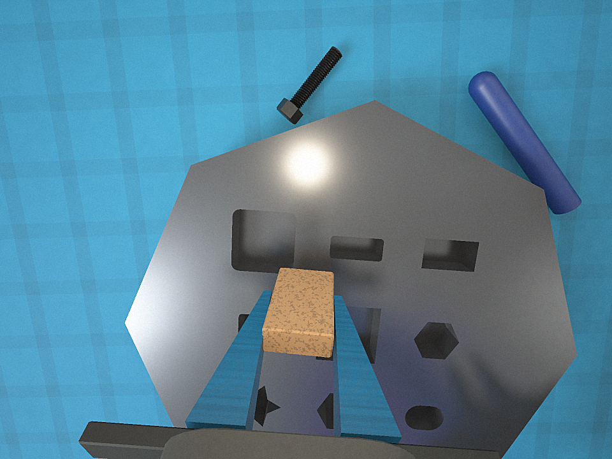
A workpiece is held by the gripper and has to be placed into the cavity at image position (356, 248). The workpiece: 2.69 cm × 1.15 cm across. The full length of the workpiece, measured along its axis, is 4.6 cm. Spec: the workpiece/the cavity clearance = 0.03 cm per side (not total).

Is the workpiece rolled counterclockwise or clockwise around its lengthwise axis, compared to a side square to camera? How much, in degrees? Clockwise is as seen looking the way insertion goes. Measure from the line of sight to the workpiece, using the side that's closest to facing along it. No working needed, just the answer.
counterclockwise, 3.5°
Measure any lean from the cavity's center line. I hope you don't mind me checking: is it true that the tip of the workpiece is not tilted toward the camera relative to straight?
No
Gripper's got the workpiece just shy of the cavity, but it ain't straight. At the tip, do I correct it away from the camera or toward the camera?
Away
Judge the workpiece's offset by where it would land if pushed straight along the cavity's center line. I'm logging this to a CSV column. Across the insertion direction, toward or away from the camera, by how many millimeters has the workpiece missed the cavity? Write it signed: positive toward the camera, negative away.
-7.6
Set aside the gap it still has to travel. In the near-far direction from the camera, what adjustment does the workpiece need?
Move it nearer the camera.
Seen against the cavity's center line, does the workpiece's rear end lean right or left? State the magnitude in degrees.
left, 5.9°
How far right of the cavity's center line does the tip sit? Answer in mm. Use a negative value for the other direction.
-28.4
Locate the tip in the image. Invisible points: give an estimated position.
(306, 278)
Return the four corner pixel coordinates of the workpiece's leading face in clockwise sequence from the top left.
(281, 267), (332, 272), (330, 289), (280, 285)
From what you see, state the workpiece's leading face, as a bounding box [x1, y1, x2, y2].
[280, 267, 332, 289]
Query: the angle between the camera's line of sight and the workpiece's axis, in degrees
32.4°
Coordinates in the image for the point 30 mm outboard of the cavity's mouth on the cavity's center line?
(366, 266)
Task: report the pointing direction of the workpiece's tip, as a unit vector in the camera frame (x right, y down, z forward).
[0.08, -0.40, 0.91]
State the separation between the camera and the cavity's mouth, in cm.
17.2 cm
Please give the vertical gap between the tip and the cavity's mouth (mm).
9.2 mm
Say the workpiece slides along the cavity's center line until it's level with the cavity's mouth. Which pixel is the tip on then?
(306, 273)
